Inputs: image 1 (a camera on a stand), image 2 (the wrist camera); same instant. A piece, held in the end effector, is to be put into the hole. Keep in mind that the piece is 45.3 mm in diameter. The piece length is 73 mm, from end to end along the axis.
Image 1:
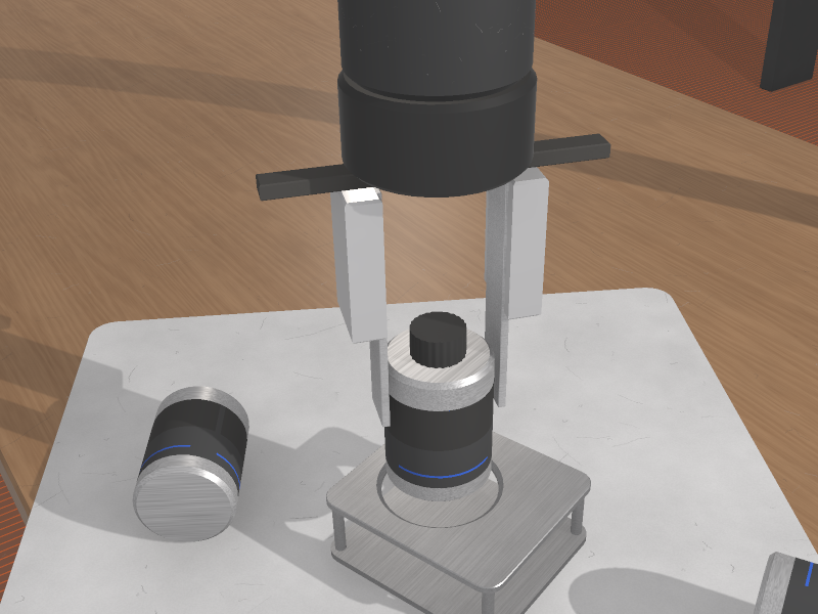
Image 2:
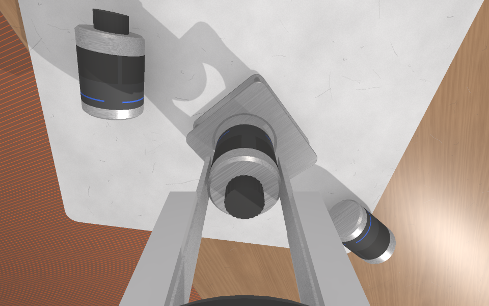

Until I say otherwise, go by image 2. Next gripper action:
It's lined up and straight, so guide it straight in.
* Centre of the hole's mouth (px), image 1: [439, 482]
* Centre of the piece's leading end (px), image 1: [438, 468]
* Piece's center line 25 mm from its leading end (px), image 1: [438, 422]
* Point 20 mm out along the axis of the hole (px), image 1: [439, 447]
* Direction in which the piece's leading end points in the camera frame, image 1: [0.02, 0.84, 0.53]
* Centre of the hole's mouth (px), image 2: [244, 144]
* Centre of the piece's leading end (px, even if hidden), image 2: [244, 146]
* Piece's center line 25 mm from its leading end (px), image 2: [244, 161]
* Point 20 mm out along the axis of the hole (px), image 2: [244, 155]
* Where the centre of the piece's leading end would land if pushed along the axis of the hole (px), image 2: [244, 142]
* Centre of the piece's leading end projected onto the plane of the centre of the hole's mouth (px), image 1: [438, 480]
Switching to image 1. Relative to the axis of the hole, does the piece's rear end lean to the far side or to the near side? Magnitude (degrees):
0 degrees
